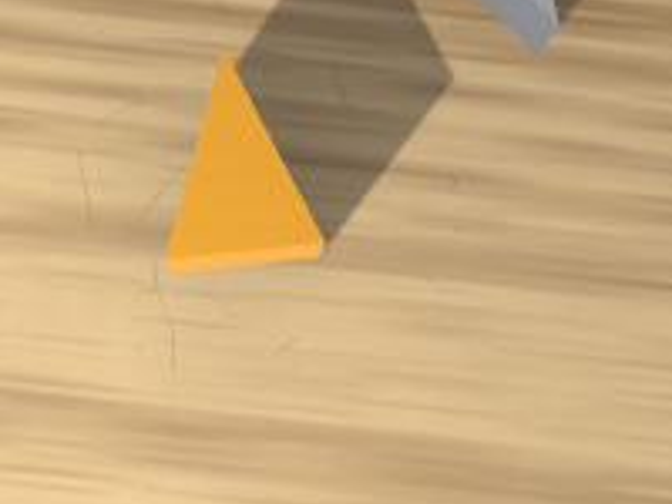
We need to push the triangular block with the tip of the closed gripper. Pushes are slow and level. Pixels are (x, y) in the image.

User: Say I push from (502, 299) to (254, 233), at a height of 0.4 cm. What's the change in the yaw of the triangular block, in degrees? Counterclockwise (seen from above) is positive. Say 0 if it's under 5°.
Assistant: -30
